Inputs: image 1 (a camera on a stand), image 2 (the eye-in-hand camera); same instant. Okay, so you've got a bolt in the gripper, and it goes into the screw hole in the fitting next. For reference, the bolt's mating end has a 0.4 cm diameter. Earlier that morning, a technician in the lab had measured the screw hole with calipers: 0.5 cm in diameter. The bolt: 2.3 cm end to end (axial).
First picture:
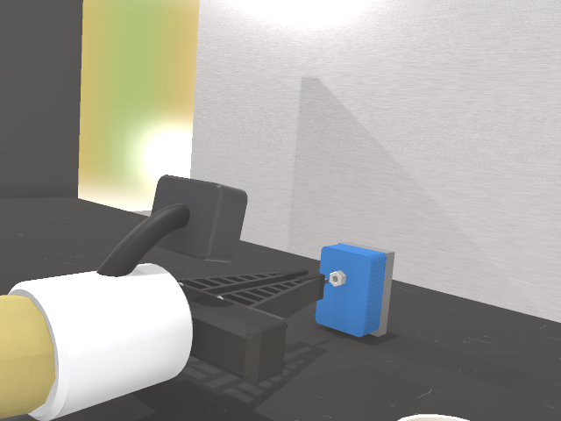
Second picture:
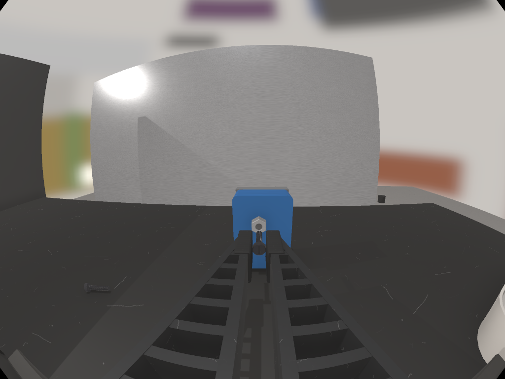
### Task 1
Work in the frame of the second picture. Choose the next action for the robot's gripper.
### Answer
It's lined up and straight, so guide it straight in.
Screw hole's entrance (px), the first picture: (334, 279)
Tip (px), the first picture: (326, 281)
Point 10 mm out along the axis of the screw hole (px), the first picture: (327, 281)
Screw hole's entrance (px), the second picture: (258, 227)
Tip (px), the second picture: (259, 233)
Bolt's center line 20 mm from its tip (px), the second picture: (259, 247)
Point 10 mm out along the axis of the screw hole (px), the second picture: (258, 232)
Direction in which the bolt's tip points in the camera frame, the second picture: [0.03, -0.19, 0.98]
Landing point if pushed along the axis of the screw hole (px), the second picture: (259, 226)
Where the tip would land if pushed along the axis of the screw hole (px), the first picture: (335, 279)

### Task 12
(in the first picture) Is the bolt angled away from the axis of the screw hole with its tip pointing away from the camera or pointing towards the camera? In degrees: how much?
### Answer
Can't tell exactly from this view: probably between 36.0° towards and 38.0° away. I'd look again from closer, or from another side.
